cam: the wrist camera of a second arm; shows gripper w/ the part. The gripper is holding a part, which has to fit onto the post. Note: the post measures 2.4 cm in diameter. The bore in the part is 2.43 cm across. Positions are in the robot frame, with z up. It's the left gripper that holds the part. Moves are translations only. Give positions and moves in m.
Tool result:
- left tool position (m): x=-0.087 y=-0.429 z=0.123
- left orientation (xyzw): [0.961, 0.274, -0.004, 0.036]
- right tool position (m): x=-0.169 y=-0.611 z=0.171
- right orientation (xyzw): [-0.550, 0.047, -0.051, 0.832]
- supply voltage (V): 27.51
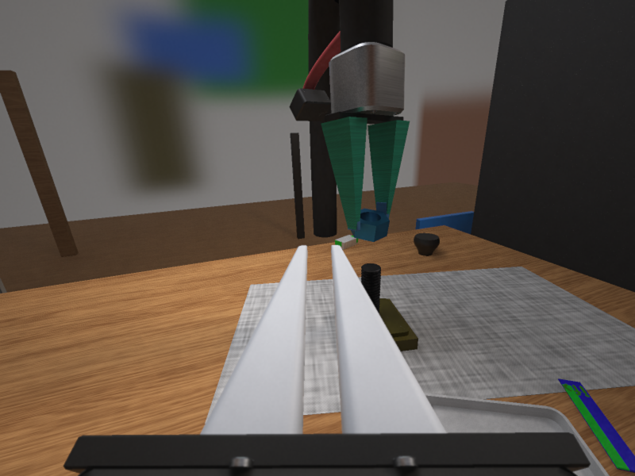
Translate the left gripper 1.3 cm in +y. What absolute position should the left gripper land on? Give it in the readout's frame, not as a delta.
x=-0.087 y=-0.416 z=0.123
